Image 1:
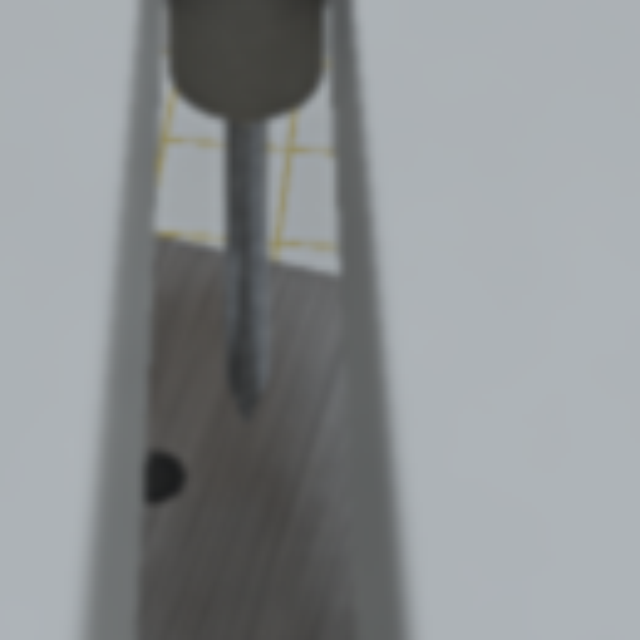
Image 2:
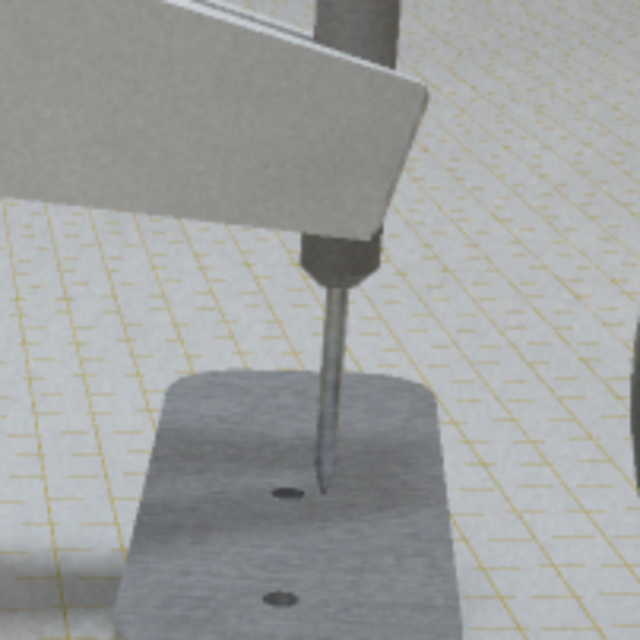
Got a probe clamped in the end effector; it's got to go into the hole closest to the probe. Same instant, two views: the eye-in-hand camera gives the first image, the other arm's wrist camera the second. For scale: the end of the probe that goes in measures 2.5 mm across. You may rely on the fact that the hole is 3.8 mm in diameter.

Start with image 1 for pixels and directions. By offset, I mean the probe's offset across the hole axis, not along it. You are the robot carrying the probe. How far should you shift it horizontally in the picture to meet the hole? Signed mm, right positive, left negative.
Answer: -5.3 mm
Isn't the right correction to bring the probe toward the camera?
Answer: Yes
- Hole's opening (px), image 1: (153, 476)
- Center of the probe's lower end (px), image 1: (246, 421)
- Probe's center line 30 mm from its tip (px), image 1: (246, 21)
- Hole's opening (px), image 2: (288, 493)
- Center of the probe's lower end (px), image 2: (323, 495)
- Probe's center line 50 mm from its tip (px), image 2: (355, 44)
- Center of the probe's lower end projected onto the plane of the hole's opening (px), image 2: (322, 509)
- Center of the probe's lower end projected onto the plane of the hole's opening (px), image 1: (246, 442)
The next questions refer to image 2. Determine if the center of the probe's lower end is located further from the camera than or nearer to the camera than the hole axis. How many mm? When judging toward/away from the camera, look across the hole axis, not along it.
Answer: Nearer, 4.3 mm
